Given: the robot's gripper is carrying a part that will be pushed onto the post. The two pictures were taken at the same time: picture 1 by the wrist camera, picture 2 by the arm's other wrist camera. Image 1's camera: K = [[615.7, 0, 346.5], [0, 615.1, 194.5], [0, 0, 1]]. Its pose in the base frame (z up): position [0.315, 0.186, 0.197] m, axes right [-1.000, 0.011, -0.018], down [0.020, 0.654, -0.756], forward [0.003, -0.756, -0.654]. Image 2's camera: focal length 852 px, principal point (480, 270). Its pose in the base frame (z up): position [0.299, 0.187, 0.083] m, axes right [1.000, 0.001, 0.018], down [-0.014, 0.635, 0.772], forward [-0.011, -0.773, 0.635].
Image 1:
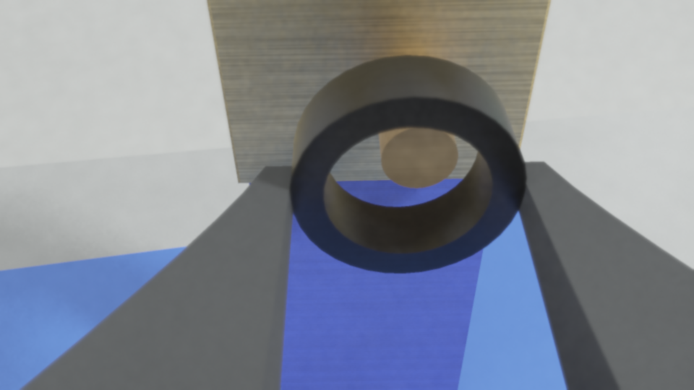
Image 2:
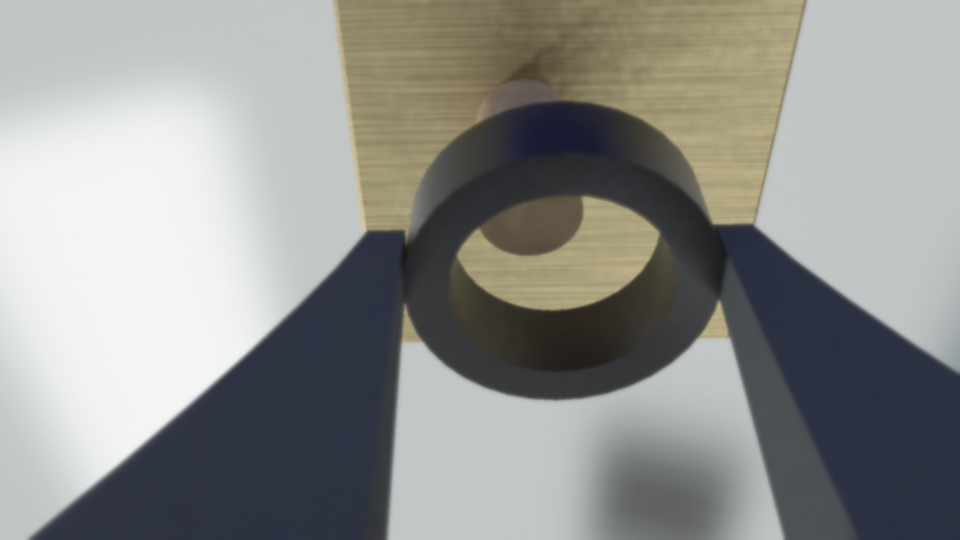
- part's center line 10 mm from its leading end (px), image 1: (407, 193)
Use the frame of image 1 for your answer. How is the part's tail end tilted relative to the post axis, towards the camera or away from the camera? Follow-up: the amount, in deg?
1° away
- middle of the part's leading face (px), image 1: (401, 150)
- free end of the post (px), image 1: (419, 159)
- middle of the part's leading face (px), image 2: (555, 231)
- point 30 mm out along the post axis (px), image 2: (546, 421)
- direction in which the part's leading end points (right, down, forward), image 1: [-0.02, -0.67, 0.75]
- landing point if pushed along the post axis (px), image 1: (401, 148)
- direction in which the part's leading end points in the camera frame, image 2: [0.01, -0.62, 0.78]
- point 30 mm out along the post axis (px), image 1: (444, 313)
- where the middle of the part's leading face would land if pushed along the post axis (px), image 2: (555, 228)
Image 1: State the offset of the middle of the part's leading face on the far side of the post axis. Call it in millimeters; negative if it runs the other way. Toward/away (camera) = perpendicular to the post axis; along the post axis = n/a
-2.6
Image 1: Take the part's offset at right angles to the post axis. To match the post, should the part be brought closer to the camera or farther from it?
Farther
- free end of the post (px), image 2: (529, 214)
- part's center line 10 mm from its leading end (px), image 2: (561, 287)
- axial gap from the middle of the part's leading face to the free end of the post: 0.4 mm
